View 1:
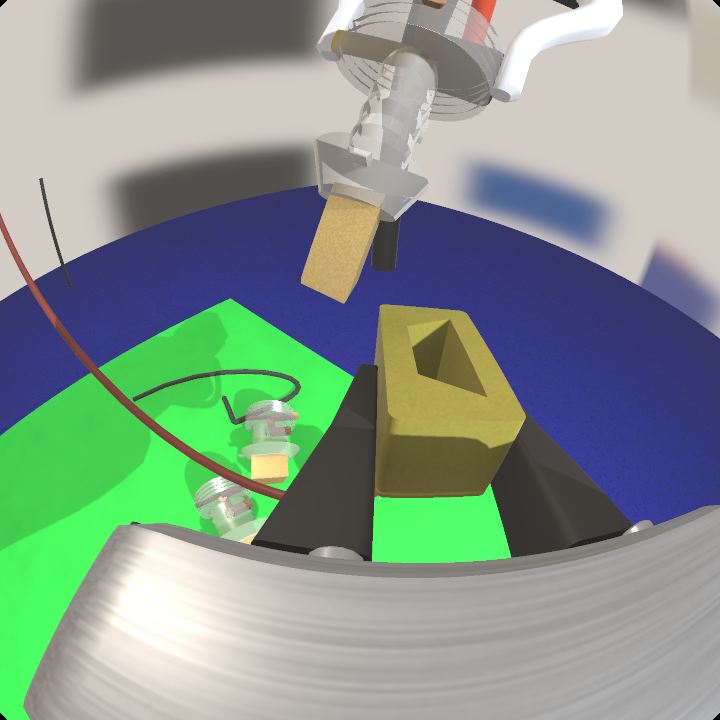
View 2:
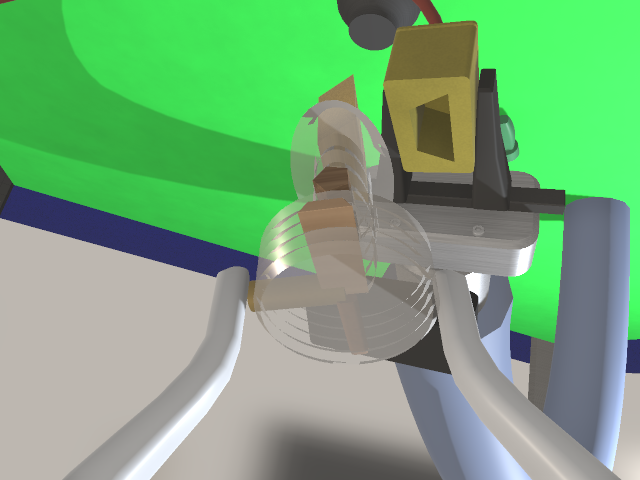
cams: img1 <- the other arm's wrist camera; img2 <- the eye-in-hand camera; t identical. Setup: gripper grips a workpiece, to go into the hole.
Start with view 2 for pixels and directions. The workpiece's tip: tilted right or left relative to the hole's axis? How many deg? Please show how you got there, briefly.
Tip at (341, 118)
50 mm back along its center line: (344, 233)
If it were straight, that would be at (303, 256)
The difference has a component of 38.6 px right
At about 3.75 px/mm, that's 38.6 / 3.75 = 10.3 mm
Its tail end leans asin(10.3 / 50) = 12° that way, so its tip points left
Final answer: Left, 12 degrees

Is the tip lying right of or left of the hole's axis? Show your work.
Tip at (341, 118), hole at (432, 131)
Gap along the axis ≈ 7.6 mm
Pushed straight in, it lands at (346, 101)
Its miss has a component of 89.7 px left
Scale that way ≈ 3.02 px/mm
Offset = 89.7 / 3.02 = 29.7 mm
Final answer: Left

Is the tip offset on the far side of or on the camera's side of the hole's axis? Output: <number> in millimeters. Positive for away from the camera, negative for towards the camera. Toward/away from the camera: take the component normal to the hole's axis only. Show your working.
View 2: tip at (341, 118), hole at (432, 131)
View 1: tip at (330, 285), hole at (439, 348)
Let g be the gap along the axis, d the offset away from view 2's camera, and s the offset to the right in view 2
s ≈ -29.7 mm
In view 2 it looks -0.3 mm out along the axis: 0.76 g + 0.64 d + 0.07 s = -0.3
In view 1 it looks 9.8 mm out along the axis: 0.87 g - 0.49 d - 0.01 s = 9.8
Solving: g = 7.5 mm, d = -6.1 mm
Final answer: -6.1

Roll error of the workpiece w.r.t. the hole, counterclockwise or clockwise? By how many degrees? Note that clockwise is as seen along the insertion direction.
Clockwise, 5 degrees

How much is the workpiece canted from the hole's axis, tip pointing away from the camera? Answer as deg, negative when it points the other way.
16
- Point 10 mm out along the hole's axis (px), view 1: (447, 308)
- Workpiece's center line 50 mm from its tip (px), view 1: (398, 107)
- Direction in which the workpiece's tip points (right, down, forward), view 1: [-0.34, 0.87, 0.36]
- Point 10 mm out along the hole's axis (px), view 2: (427, 154)
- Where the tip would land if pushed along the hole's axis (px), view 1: (329, 312)
